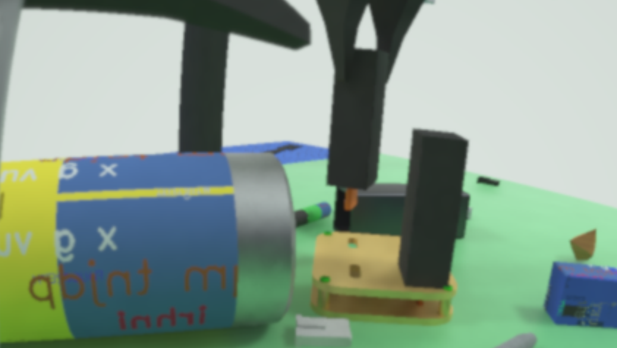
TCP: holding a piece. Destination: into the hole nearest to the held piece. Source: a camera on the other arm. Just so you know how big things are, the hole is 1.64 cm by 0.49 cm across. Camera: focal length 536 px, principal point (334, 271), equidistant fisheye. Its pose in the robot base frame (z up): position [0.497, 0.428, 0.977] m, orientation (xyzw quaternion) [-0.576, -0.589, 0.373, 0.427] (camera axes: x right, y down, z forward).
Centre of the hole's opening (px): (352, 242)
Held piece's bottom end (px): (350, 206)
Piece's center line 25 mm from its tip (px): (355, 153)
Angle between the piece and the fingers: 0 deg
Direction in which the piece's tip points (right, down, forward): [-0.07, 0.93, 0.36]
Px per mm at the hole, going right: 2.0
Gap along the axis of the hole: 20.5 mm
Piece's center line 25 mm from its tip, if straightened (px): (355, 153)
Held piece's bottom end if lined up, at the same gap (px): (356, 202)
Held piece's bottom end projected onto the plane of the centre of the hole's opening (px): (347, 248)

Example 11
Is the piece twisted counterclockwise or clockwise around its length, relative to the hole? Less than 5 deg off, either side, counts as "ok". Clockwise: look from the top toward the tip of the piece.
Clockwise

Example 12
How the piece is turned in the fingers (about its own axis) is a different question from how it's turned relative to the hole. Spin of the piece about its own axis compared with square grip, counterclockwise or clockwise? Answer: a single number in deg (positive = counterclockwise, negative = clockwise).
19

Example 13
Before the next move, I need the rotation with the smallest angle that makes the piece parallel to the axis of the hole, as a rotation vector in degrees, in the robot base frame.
[0, 0, 0]

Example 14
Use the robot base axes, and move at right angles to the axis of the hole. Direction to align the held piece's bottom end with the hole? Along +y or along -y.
+y

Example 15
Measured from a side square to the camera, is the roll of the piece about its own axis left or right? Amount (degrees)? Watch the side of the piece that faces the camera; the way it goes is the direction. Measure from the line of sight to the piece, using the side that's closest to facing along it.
12 deg left

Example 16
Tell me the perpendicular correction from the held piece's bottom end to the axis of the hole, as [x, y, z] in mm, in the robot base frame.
[-8.8, 3.2, 0.0]

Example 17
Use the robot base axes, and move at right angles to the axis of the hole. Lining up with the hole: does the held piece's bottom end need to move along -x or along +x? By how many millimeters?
Hard to tell from this view: somewhere between 11.0 mm -x and 1.0 mm -x. A closer look or another angle would help.

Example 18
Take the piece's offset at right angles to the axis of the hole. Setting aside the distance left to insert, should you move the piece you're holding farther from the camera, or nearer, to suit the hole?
Farther

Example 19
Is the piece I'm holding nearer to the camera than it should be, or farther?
It's nearer than it should be.
